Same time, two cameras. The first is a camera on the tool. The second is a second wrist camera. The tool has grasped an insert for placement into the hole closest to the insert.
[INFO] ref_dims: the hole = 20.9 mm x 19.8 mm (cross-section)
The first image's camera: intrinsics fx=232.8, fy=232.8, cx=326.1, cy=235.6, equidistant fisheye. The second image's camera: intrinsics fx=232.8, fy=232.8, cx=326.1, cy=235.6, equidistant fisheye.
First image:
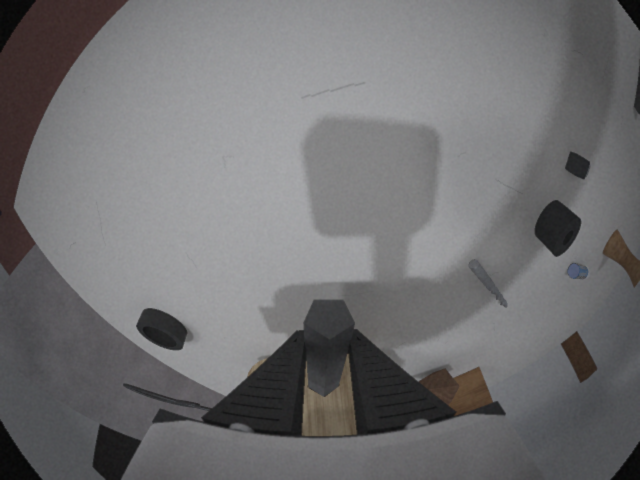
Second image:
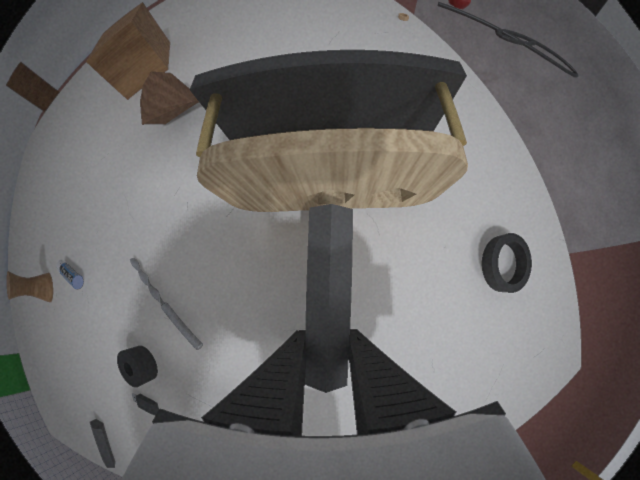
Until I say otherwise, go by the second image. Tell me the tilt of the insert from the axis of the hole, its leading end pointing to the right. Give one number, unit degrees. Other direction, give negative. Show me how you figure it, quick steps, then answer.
Leading end at (331,210)
50 mm back along its center line: (327,330)
If it were straight, that would be at (334,330)
The difference has a component of 6.7 px to the left
At about 2.46 px/mm, that's 6.7 / 2.46 = 2.7 mm
Its back end leans asin(2.7 / 50) = 3° that way, so its leading end points to the right
So: 3
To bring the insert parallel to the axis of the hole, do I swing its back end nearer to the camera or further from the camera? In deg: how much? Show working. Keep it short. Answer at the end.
If it were straight, the insert would be seen about 75° from end-on
It's seen about 75° from end-on
Its back end leans 75 - 75 = 0°
So: 0 deg
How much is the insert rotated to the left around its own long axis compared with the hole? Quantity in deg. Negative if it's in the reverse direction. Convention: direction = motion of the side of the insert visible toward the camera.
-3
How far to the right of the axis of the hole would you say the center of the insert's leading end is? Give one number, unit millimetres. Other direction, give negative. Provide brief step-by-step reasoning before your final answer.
Leading end at (331,210), hole at (330,198)
Gap along the axis ≈ 6.3 mm
Pushed straight in, it lands at (330,195)
Its miss has a component of 0.2 px to the left
Scale that way ≈ 2.32 px/mm
Offset = 0.2 / 2.32 = 0.1 mm
So: -0.1
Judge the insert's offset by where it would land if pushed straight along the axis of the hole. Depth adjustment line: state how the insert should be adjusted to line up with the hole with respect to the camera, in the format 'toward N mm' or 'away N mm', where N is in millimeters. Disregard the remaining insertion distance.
away 2.9 mm
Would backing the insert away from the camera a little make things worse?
No
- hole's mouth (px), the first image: (323,381)
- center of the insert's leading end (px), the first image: (323,382)
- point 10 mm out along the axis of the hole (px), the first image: (322,376)
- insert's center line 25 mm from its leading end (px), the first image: (324,368)
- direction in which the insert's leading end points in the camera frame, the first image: [-0.04, 0.81, 0.58]
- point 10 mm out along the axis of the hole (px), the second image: (331,220)
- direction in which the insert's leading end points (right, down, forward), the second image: [0.03, -0.99, 0.15]
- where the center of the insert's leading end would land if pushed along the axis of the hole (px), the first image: (323,385)
